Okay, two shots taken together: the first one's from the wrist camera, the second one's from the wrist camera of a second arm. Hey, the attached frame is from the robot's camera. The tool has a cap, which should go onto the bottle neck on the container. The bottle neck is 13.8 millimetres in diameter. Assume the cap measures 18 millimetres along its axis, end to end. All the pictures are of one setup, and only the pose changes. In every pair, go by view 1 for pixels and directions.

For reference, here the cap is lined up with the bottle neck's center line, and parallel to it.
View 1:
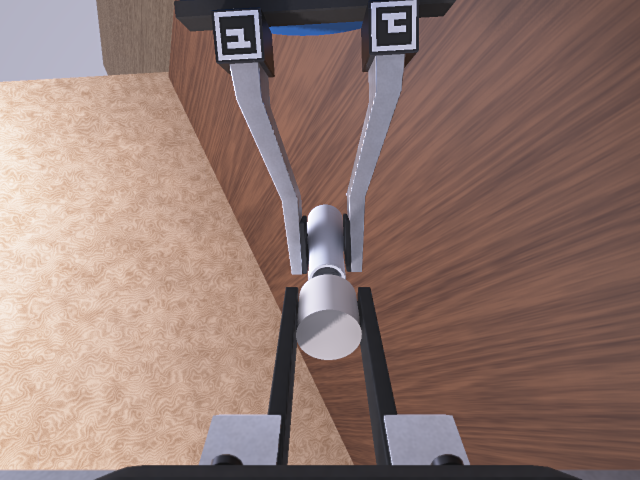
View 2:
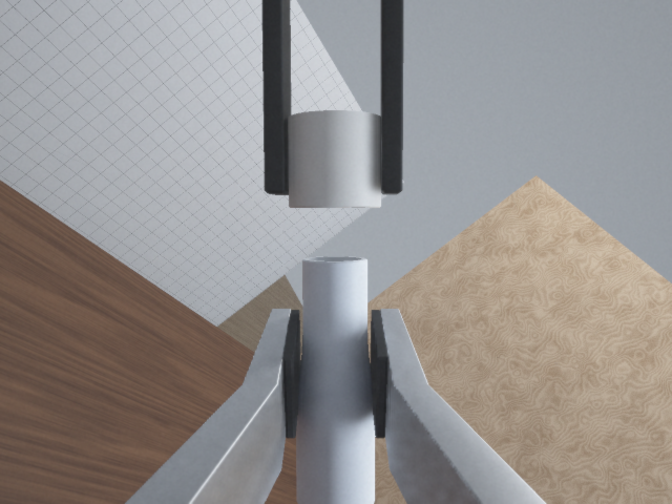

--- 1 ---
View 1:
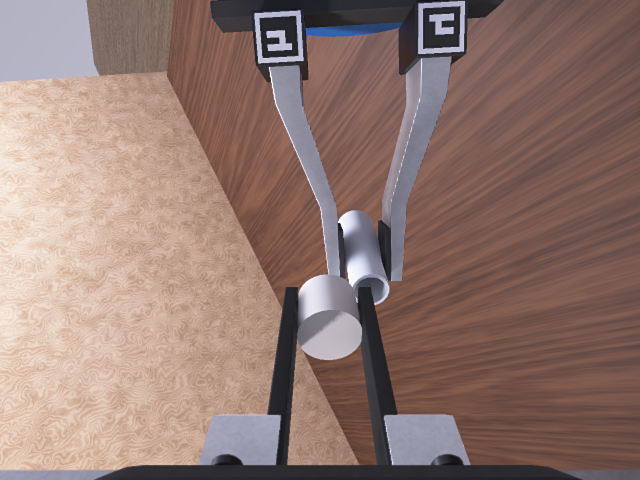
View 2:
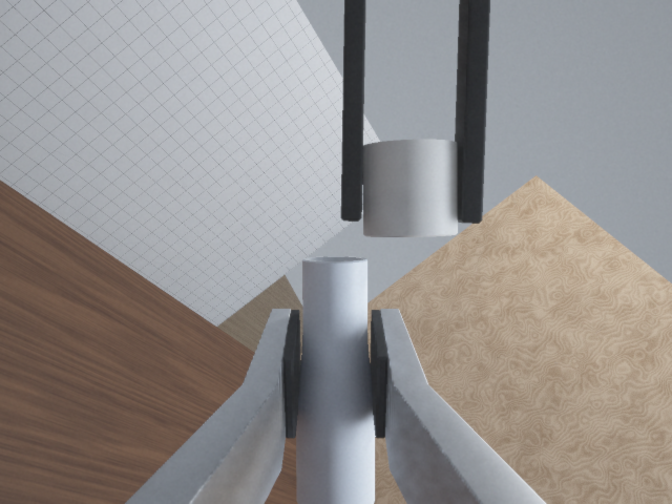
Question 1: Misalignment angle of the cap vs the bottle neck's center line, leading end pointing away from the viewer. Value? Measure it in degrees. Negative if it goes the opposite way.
0
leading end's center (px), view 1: (326, 297)
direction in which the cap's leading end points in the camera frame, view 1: [-0.04, -0.47, 0.88]

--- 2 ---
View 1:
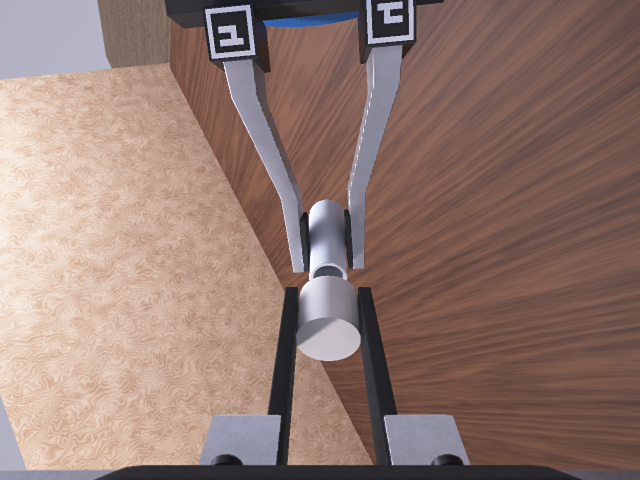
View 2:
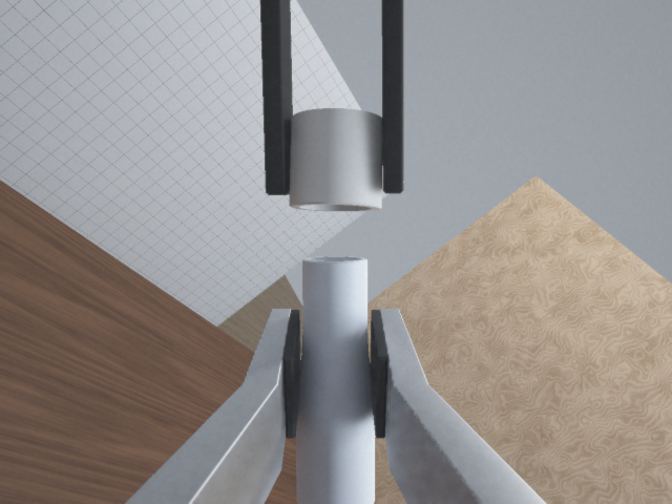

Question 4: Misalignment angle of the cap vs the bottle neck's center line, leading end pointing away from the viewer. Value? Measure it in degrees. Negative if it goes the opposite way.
-5
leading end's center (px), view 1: (328, 297)
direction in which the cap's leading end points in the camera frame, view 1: [0.03, -0.57, 0.82]

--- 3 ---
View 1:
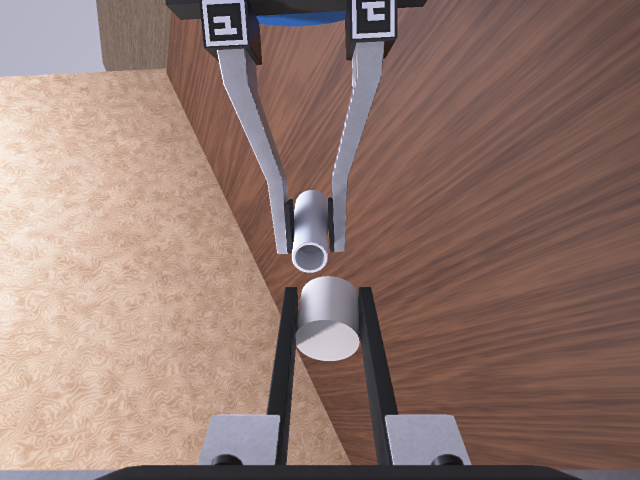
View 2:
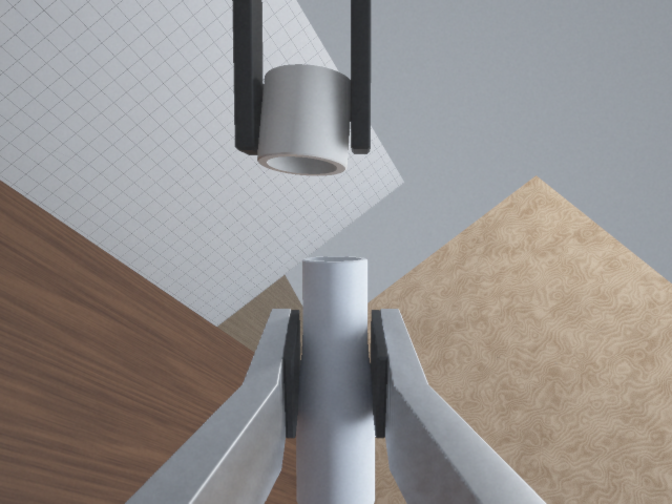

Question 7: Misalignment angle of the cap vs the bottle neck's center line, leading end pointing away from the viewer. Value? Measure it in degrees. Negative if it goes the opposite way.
-9
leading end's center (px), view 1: (329, 296)
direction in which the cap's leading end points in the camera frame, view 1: [0.07, -0.60, 0.80]

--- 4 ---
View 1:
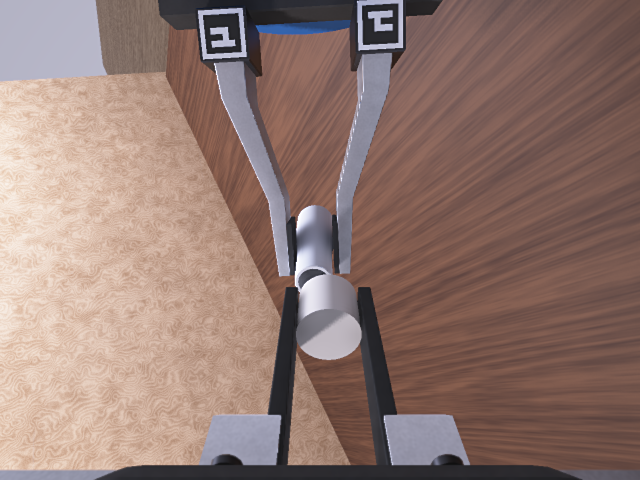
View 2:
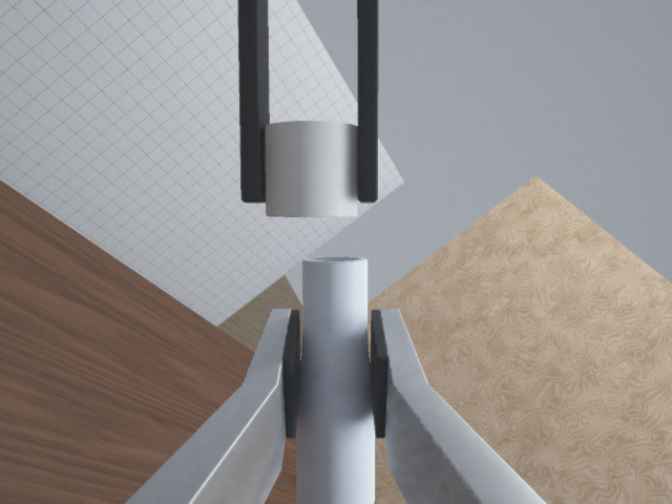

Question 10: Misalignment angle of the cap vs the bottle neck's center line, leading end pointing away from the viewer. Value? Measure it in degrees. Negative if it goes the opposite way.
1
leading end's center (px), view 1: (327, 298)
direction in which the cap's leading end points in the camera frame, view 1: [0.01, -0.45, 0.89]

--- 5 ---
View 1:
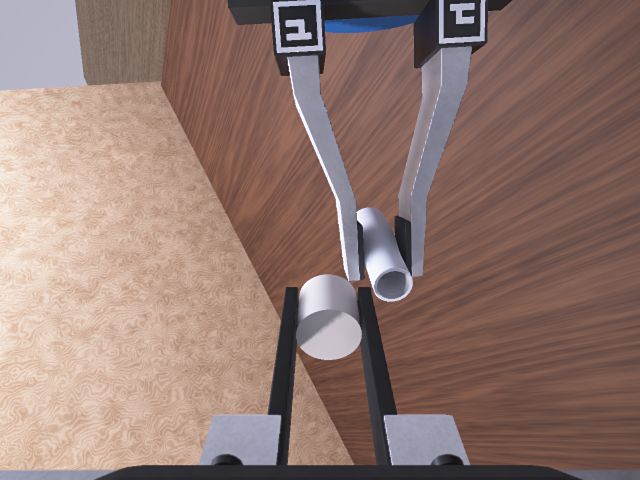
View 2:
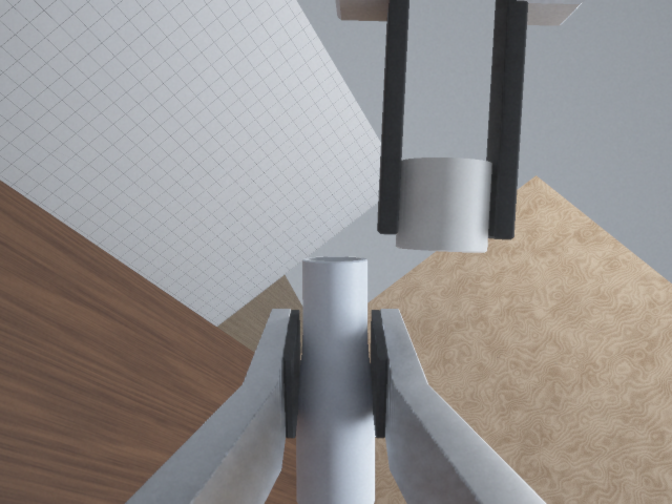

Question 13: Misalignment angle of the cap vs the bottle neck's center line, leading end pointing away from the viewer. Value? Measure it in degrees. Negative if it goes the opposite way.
-1
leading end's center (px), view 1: (327, 297)
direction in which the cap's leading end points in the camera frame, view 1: [0.00, -0.46, 0.89]
